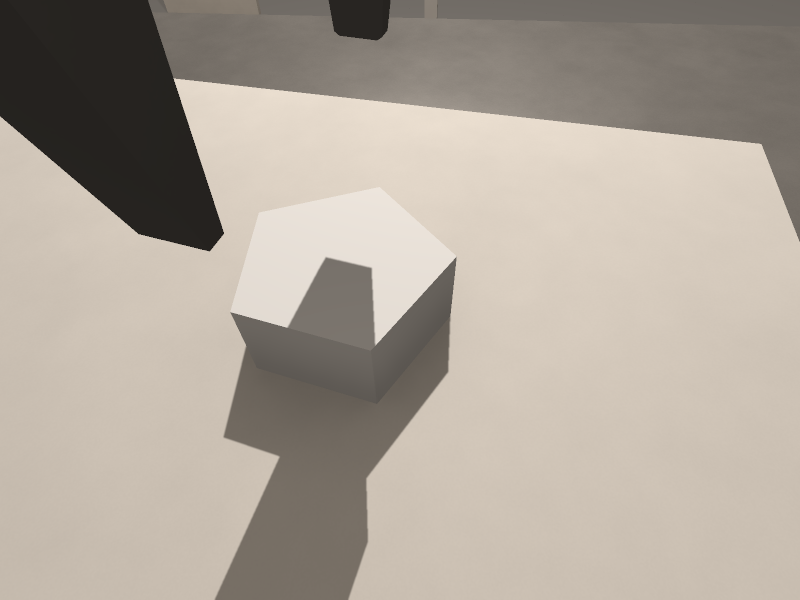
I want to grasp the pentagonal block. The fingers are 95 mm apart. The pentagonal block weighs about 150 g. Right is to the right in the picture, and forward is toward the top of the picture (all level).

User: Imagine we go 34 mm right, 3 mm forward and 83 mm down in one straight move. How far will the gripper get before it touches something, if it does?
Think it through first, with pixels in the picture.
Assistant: Path of the gripper's tip: (293, 112) to (416, 299)
Height above the table: 97 mm to 15 mm
Nothing is in the way.
Answer: All the way
